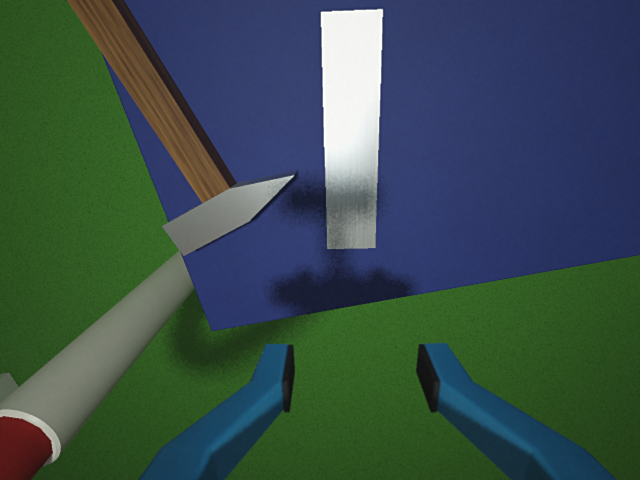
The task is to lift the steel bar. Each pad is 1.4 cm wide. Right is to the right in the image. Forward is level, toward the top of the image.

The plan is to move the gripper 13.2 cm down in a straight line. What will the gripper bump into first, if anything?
Nothing
